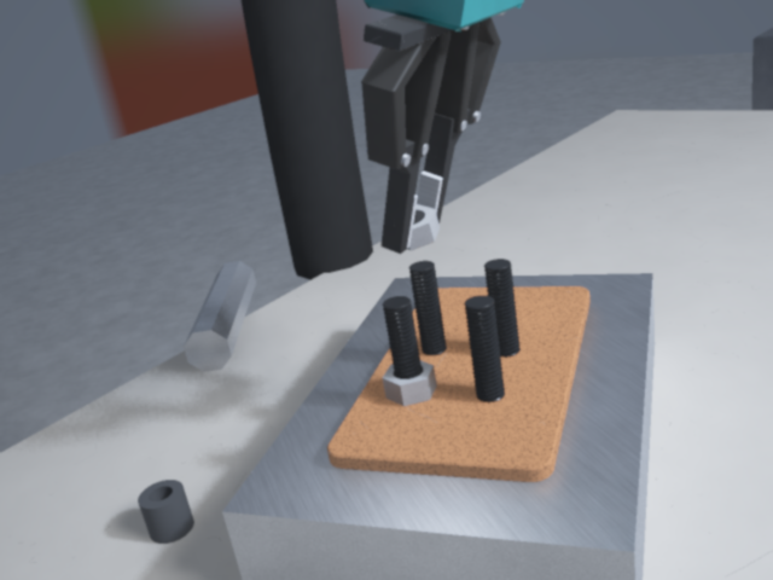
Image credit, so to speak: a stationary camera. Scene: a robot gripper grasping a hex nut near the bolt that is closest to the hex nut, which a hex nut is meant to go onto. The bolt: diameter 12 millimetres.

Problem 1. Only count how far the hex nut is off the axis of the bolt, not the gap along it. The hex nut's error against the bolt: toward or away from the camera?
Away

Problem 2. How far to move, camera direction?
11.1 mm toward the camera.

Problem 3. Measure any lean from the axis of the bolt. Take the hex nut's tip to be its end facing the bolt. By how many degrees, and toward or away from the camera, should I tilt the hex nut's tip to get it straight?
11 degrees, toward the camera.

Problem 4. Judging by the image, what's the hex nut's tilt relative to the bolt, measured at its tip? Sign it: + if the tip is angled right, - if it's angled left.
7°
